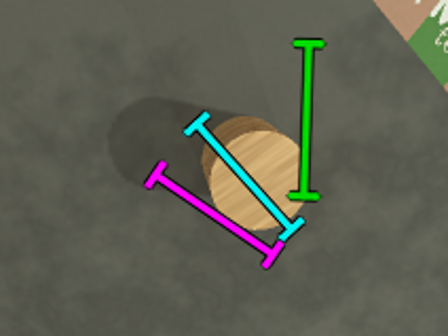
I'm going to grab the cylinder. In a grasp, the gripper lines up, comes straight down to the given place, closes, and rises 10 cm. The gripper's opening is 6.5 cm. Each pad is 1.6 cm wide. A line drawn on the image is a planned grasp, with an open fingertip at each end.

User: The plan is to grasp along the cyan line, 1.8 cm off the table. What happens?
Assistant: It's held firmly, and lifts cleanly.
